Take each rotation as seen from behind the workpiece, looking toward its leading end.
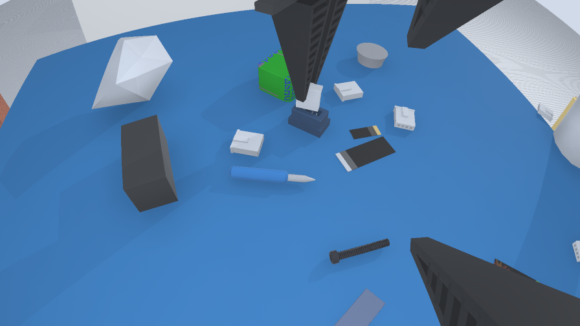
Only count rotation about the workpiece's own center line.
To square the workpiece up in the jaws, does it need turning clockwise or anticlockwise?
clockwise
